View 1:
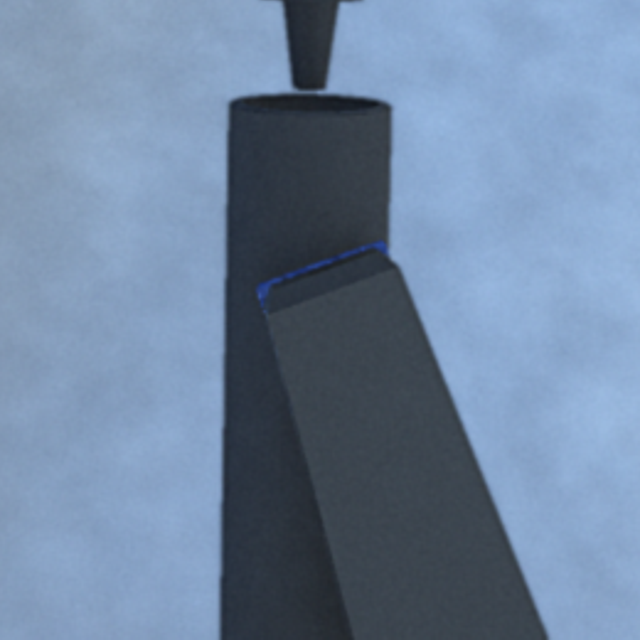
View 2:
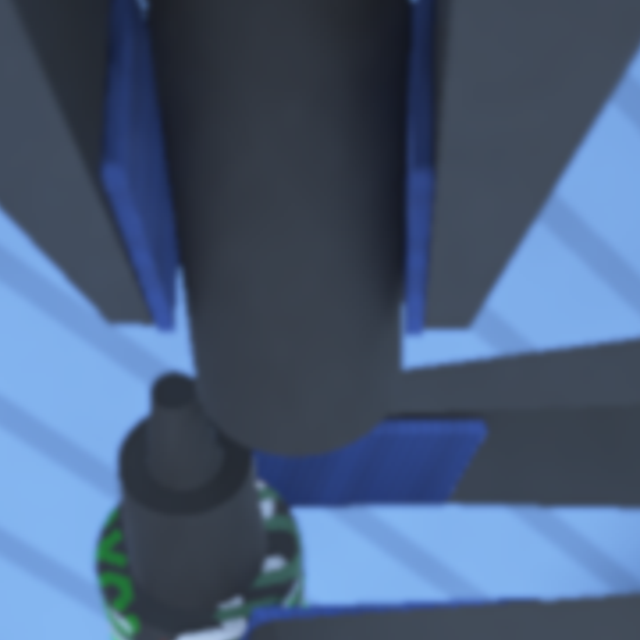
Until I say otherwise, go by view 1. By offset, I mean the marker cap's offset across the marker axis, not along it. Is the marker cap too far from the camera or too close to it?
Too close to the camera, by 10.1 mm.

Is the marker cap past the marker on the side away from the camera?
No

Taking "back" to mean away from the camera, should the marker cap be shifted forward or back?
back
